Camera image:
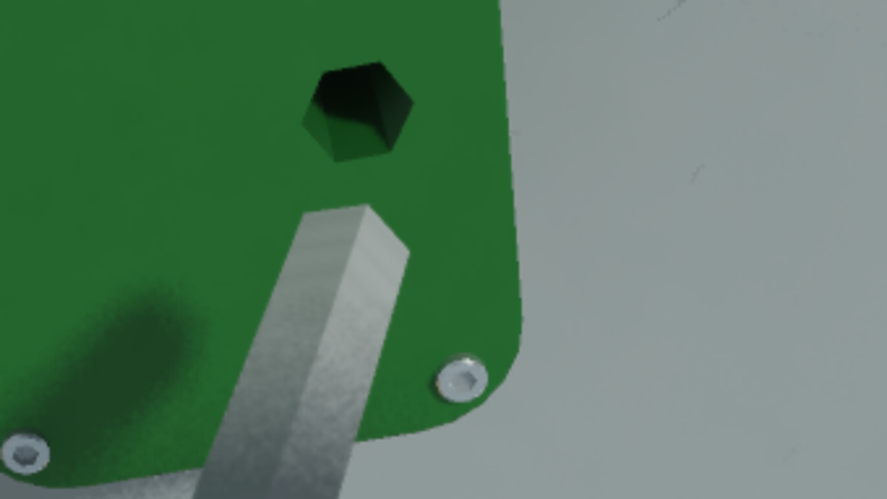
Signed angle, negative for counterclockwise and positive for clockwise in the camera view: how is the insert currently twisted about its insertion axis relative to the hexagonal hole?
-4°
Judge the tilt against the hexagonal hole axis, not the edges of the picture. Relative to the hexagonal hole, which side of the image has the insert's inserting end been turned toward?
Right
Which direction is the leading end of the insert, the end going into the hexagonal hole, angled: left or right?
right
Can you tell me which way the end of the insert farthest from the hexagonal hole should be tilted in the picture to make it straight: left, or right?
Right
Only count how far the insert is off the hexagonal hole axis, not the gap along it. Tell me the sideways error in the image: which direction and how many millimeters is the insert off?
Left, 3.0 mm
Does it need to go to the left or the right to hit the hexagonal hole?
right
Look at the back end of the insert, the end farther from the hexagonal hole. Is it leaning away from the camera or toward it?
Toward it
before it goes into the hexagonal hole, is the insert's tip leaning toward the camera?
no
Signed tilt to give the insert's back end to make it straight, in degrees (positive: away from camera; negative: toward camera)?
+5°
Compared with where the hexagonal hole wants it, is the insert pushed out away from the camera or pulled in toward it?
Pulled in
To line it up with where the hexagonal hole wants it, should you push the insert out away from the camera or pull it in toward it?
Push out
